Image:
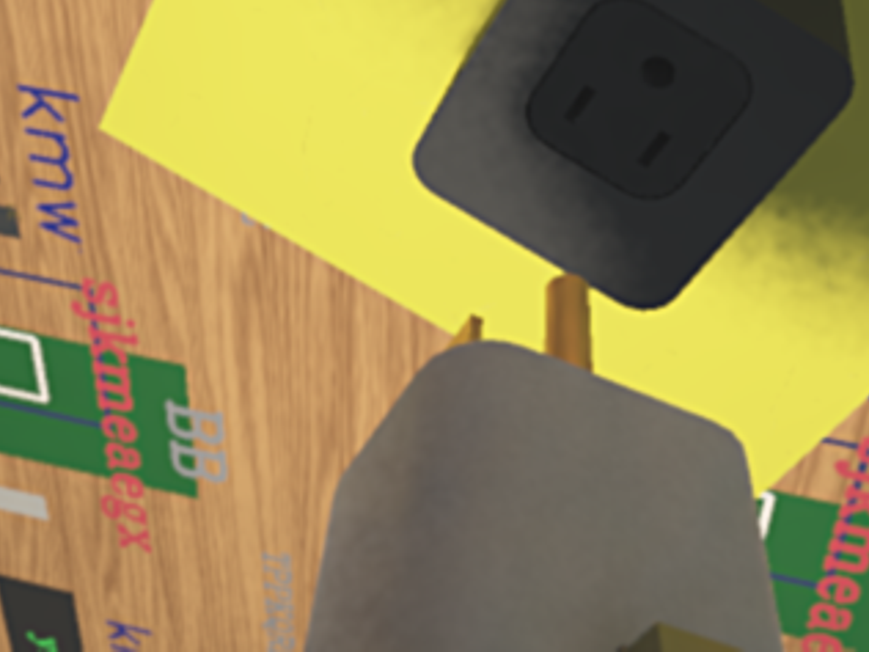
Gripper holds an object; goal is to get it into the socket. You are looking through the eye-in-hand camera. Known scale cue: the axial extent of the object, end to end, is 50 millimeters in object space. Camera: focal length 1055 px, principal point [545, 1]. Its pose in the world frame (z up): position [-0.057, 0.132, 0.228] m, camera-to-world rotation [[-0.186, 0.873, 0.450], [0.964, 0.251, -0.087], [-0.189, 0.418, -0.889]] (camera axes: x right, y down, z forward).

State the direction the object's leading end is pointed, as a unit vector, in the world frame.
[-0.05, -0.20, -0.98]

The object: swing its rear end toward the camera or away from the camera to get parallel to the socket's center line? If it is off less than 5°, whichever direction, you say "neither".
neither

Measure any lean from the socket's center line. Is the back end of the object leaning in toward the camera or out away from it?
away

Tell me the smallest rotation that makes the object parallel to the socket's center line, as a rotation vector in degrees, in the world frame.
[12, -3, 0]

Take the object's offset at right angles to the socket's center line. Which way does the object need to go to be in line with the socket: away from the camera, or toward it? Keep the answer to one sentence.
It needs to go toward the camera.

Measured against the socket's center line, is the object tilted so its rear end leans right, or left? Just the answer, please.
right

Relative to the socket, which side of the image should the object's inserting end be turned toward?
Right

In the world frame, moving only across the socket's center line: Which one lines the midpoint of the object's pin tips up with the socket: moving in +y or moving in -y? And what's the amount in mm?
+y, 4.7 mm

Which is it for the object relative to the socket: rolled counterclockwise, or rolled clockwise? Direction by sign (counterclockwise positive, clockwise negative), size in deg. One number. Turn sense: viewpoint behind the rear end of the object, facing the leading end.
0

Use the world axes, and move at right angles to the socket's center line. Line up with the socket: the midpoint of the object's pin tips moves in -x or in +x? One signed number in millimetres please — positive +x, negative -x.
-2.5

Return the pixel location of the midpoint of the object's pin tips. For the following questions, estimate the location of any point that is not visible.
[539, 322]

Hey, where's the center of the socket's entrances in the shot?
[635, 102]

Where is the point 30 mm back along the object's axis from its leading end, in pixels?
[537, 602]

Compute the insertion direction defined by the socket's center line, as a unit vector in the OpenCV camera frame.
[0.19, -0.42, 0.89]

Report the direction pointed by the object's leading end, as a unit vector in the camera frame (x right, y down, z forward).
[0.00, -0.50, 0.87]

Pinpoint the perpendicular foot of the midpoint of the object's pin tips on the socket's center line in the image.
[587, 317]

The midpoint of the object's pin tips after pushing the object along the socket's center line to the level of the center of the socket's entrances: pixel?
[599, 108]

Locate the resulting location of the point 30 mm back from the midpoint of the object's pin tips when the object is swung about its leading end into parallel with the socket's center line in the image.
[467, 577]
